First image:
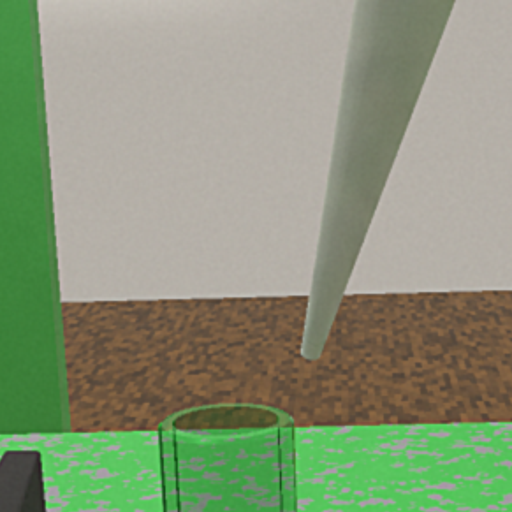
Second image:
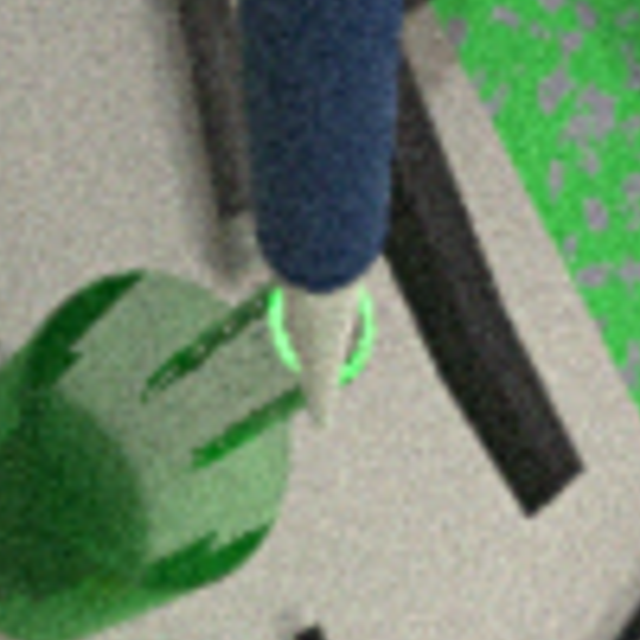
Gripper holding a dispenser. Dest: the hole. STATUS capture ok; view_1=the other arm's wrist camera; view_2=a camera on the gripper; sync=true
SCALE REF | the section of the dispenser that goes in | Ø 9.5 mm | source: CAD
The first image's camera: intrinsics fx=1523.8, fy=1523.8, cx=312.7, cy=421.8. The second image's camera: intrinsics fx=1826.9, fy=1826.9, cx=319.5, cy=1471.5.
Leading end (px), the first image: [310, 354]
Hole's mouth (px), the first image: [225, 420]
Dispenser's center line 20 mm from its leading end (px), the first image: [358, 171]
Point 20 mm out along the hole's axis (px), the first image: [215, 206]
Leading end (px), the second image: [319, 421]
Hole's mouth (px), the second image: [323, 321]
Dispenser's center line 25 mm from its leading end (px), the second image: [319, 321]
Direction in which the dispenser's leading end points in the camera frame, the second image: [0.00, -0.19, 0.98]
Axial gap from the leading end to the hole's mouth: 4.3 mm
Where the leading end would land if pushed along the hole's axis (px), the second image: [304, 430]
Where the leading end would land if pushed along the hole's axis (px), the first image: [311, 397]
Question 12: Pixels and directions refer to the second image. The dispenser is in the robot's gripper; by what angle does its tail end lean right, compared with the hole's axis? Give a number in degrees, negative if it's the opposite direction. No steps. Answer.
-23
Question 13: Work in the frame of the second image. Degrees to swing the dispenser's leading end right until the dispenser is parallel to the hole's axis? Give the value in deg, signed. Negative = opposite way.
-23
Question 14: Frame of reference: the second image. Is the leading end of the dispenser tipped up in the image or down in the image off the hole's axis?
Down
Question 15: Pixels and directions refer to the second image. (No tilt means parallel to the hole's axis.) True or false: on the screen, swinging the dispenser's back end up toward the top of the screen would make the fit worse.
True
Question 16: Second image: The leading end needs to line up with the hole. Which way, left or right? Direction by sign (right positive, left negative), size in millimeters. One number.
2.2
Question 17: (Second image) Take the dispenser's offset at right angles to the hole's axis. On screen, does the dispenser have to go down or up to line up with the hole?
Up
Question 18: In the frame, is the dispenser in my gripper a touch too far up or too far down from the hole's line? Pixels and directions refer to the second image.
down
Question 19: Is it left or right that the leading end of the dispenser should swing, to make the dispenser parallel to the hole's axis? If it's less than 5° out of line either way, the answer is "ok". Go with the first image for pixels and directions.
Right
